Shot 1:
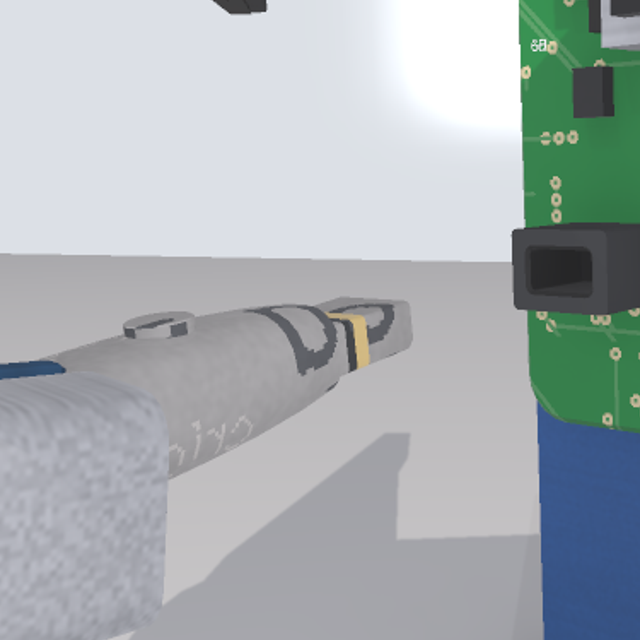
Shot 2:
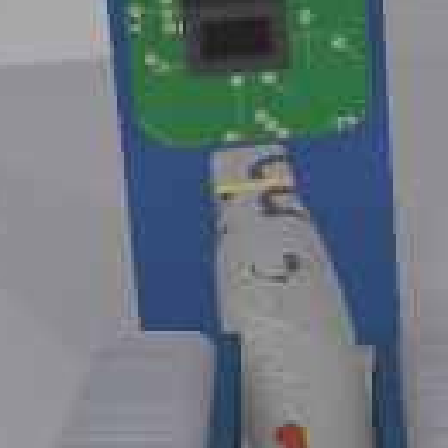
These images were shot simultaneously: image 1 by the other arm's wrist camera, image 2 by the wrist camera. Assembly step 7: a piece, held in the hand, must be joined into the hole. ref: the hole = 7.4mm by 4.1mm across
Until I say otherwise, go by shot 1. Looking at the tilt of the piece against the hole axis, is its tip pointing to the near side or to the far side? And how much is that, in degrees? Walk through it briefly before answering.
If it were straight, the piece would be seen about 46° from end-on
It's seen about 42° from end-on
Its rear end leans 46 - 42 = 4° to the near side, so its tip points to the far side
=> 4° to the far side
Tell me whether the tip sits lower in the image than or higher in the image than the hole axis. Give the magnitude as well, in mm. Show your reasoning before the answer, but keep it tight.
Tip at x=381, y=319, hole at x=558, y=271
Gap along the axis ≈ 24.6 mm
Pushed straight in, it lands at x=559, y=286
Its miss has a component of 15.6 px toward the bottom of the picture
Scale that way ≈ 10.29 px/mm
Offset = 15.6 / 10.29 = 1.5 mm
=> 1.5 mm lower
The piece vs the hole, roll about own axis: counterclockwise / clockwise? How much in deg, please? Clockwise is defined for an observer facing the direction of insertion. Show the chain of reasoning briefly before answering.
Across its tip, its midline runs from x=379, y=299 to x=383, y=340
Matched to the hole, that would run from x=379, y=299 to x=383, y=340
So it's rolled about 0°
=> 0°
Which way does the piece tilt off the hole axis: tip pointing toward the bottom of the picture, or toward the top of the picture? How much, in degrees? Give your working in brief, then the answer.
Tip at x=381, y=319
20 mm back along its center line: x=191, y=388
If it were straight, that would be at x=171, y=358
The difference has a component of 33.1 px toward the bottom of the picture
At about 14.98 px/mm, that's 33.1 / 14.98 = 2.2 mm
Its rear end leans asin(2.2 / 20) = 6° that way, so its tip points toward the top of the picture
=> 6° up
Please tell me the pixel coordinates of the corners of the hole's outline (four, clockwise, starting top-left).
x=527, y=249, x=589, y=251, x=590, y=294, x=528, y=290
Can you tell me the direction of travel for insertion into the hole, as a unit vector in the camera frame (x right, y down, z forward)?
[0.62, -0.09, 0.78]
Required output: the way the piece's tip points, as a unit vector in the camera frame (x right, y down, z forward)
[0.55, -0.19, 0.82]
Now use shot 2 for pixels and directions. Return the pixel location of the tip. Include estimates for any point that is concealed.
x=246, y=162
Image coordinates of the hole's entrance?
x=236, y=39
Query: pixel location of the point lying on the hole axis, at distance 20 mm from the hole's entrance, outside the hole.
x=242, y=125
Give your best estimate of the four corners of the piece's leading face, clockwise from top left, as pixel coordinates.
x=213, y=151, x=278, y=142, x=280, y=173, x=215, y=181
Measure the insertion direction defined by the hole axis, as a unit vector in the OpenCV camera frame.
[-0.07, -0.27, 0.96]
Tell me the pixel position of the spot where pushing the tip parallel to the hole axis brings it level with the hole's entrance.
x=238, y=52
